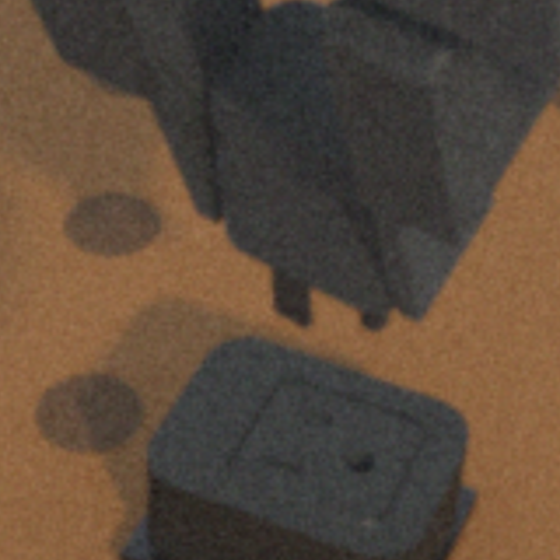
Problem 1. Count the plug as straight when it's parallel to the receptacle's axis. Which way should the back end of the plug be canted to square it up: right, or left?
It should be canted right.
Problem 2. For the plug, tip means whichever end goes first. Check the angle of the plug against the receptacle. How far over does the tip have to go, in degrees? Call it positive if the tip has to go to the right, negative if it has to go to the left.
-4°
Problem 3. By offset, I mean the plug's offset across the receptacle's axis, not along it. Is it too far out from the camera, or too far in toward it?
Too far in toward the camera, 1.5 mm.
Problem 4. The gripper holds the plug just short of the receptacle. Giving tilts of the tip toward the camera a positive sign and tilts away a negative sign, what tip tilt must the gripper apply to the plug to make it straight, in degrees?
+11°
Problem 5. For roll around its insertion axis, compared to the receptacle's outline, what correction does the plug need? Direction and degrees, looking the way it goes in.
Counterclockwise 9°
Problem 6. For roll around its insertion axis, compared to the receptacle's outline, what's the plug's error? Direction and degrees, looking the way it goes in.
Clockwise 9°
